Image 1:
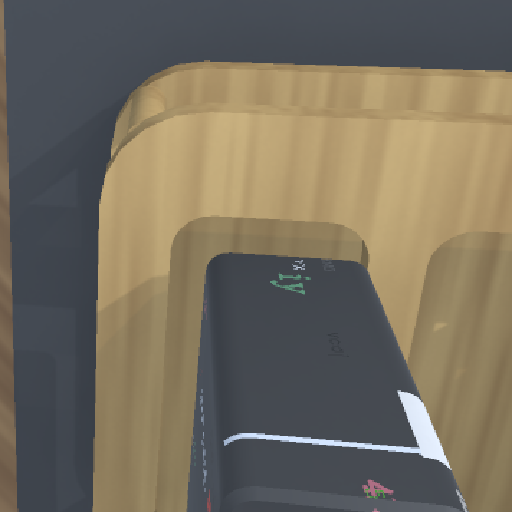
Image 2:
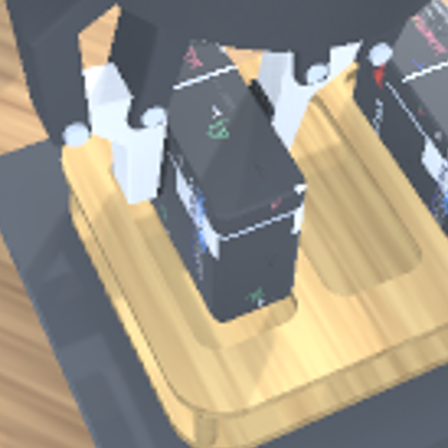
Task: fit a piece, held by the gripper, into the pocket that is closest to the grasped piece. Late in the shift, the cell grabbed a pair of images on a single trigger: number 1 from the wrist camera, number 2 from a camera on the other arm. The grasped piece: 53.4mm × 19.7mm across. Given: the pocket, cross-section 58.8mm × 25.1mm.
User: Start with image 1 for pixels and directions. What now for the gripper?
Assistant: It's lined up and straight, so push it straight in.
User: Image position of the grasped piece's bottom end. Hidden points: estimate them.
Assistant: [266, 426]
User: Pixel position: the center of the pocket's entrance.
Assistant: [251, 404]
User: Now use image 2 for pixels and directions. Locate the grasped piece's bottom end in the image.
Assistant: [206, 219]
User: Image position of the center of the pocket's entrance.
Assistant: [200, 234]
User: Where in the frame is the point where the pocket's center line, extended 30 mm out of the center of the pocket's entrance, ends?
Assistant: [199, 154]
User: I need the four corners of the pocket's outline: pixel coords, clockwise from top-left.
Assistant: [102, 161], [196, 126], [306, 314], [204, 357]
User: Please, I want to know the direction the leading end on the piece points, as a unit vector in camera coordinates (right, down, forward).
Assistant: [0.00, 0.50, 0.86]
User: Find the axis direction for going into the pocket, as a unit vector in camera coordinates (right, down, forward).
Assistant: [0.00, 0.50, 0.86]
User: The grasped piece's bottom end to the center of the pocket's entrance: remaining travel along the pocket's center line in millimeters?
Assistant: 4.7 mm
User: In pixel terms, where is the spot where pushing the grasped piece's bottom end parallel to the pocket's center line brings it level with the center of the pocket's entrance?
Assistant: [206, 231]
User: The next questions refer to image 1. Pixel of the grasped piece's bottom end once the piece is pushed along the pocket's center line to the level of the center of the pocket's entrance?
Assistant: [263, 403]
